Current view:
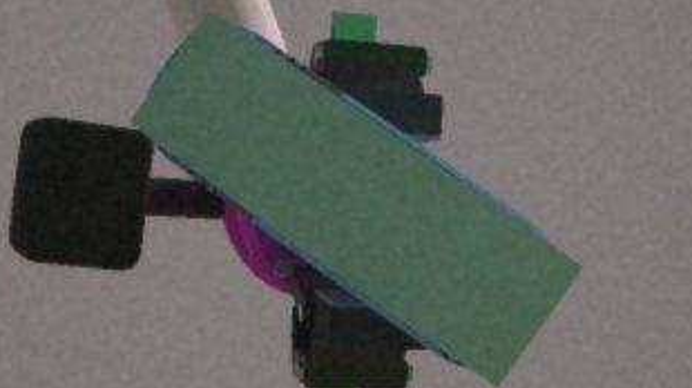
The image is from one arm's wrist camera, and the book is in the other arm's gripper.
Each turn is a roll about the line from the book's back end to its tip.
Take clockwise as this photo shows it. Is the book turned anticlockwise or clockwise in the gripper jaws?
Clockwise
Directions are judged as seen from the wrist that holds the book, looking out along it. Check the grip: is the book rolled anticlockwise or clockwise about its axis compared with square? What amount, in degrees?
32° anticlockwise
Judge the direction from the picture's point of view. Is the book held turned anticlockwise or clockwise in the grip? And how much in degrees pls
32° clockwise
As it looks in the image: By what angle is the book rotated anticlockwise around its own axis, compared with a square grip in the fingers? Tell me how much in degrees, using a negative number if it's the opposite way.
-32
